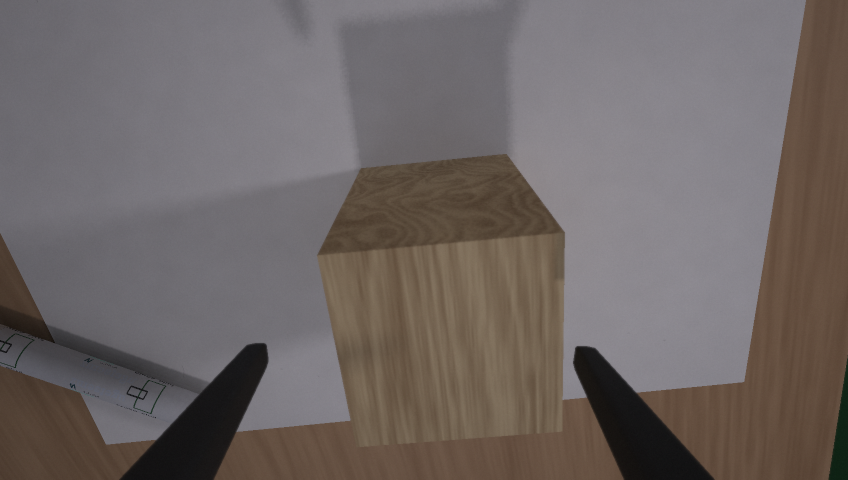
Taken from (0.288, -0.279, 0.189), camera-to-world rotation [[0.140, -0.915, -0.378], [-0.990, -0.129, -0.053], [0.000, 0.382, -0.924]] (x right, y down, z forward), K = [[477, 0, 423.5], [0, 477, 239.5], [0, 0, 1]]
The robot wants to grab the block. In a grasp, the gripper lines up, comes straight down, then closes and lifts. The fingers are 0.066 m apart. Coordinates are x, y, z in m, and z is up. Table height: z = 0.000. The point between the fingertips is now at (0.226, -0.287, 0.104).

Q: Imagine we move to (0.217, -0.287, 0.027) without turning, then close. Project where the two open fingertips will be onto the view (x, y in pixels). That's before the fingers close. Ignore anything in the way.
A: (329, 250) and (507, 252)

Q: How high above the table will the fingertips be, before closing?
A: 0.027 m

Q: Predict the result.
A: A finger hits the block on the way in.

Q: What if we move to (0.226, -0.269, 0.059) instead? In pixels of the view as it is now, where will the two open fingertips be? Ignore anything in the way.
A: (252, 256) and (472, 258)

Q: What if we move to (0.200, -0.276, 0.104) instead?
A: (217, 438) and (499, 440)
